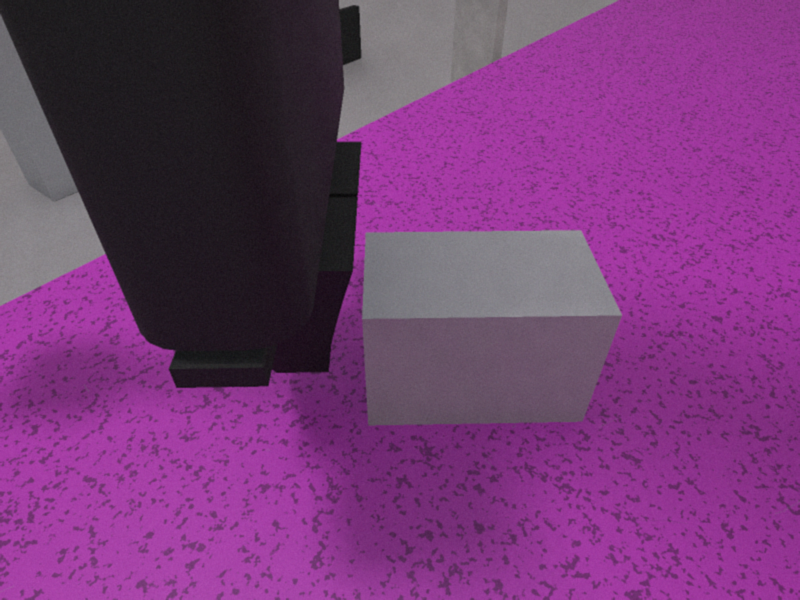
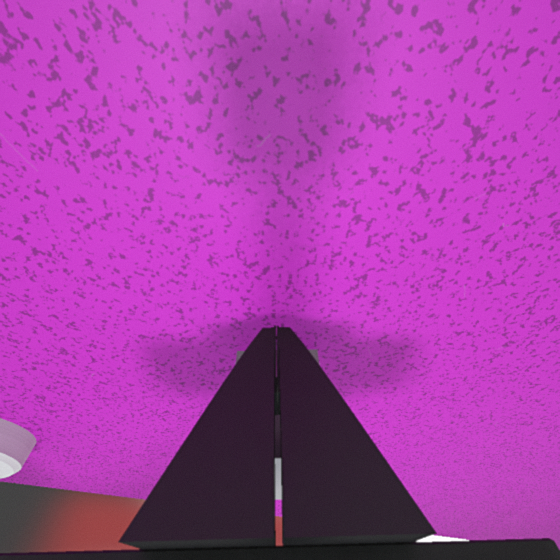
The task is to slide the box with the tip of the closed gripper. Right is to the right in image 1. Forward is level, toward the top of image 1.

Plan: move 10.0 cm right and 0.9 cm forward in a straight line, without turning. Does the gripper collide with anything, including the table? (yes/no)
yes
